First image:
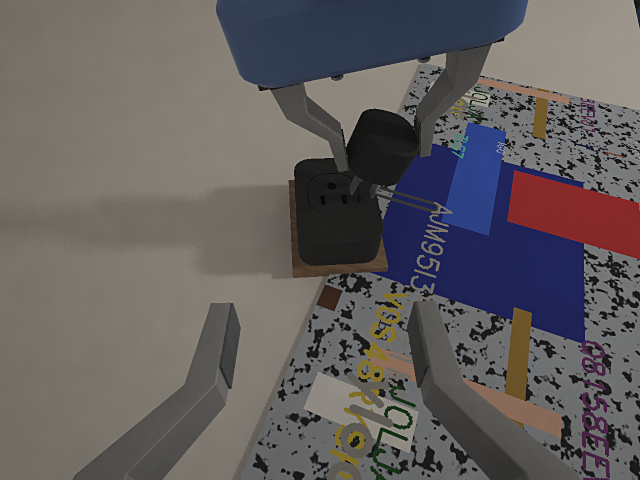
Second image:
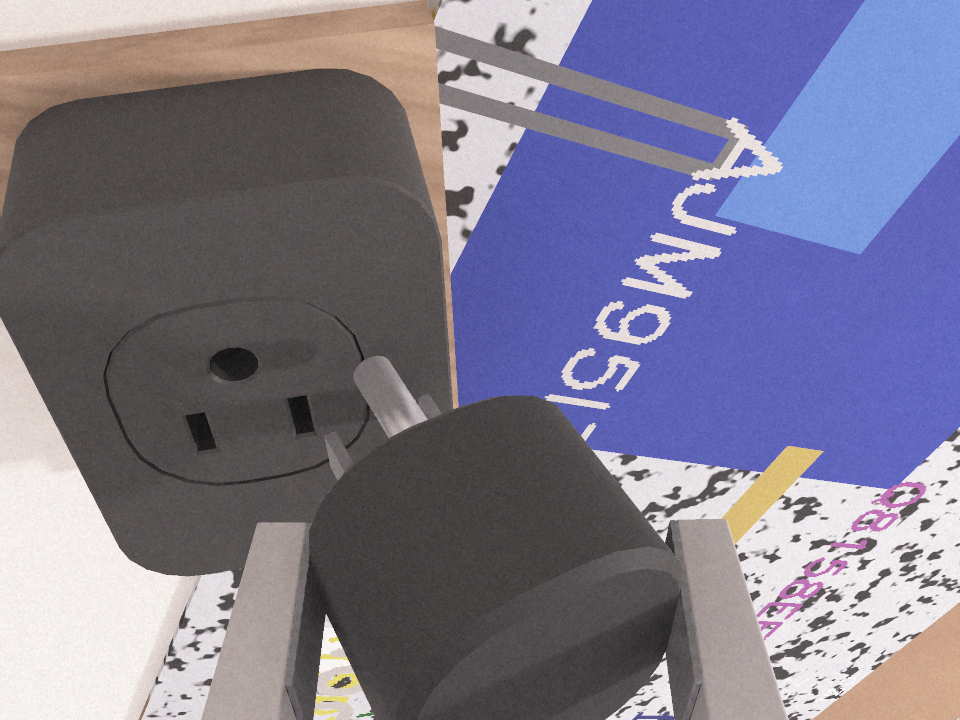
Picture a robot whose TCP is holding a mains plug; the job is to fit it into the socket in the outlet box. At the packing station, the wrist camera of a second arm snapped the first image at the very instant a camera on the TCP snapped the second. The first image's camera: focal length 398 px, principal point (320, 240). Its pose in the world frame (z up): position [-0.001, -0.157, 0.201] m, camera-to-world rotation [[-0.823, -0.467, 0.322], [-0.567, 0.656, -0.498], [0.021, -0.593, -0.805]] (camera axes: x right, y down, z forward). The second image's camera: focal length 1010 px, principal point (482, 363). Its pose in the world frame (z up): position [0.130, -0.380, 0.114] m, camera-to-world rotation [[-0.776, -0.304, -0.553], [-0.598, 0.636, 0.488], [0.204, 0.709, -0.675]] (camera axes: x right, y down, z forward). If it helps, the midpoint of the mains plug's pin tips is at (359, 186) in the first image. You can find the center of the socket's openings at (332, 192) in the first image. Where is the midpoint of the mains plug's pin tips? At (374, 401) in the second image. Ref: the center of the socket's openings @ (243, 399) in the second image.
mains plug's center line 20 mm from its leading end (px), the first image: (373, 162)
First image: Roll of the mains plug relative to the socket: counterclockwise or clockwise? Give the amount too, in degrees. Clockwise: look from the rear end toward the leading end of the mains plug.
1 degree clockwise
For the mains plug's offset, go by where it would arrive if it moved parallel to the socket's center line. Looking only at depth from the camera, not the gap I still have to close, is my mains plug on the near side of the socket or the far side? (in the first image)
It's on the far side.
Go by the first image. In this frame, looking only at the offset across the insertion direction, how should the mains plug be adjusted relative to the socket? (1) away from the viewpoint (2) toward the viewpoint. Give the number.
2
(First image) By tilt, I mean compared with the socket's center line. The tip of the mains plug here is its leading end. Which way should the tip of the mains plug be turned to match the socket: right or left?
Right
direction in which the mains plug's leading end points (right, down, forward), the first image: [-0.30, 0.58, 0.75]
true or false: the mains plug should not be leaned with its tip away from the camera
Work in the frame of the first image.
false
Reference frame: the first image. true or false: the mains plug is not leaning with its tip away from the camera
true
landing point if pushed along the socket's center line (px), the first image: (359, 191)
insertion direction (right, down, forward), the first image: [-0.02, 0.59, 0.81]
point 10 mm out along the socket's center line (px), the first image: (333, 180)
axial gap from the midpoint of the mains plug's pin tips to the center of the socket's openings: 4.1 mm
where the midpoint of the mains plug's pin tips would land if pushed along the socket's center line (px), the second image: (370, 377)
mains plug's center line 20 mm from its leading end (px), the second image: (447, 519)
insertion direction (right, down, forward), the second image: [-0.20, -0.71, 0.68]
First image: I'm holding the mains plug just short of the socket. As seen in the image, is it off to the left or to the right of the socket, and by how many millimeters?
To the right, 15.5 mm
